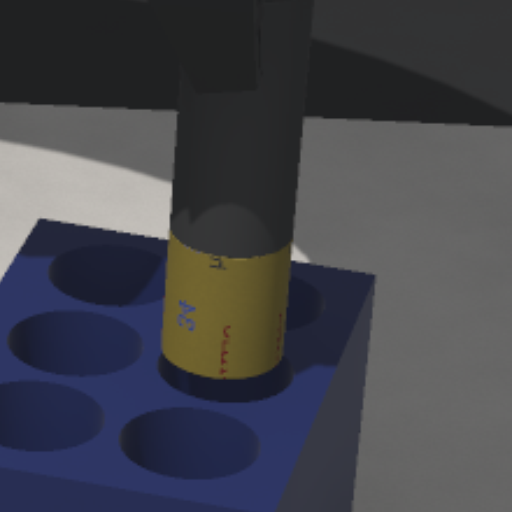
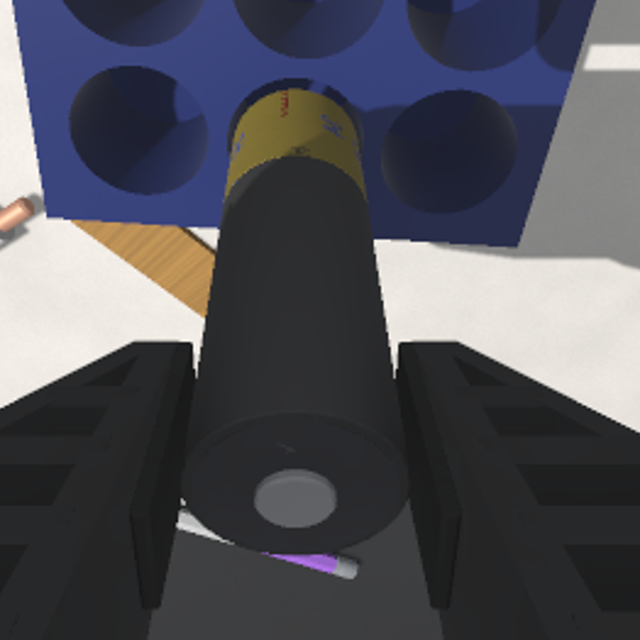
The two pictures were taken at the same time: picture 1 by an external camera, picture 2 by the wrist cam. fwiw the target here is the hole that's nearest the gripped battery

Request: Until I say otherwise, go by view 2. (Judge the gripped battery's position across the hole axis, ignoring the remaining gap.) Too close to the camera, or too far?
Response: Too close.
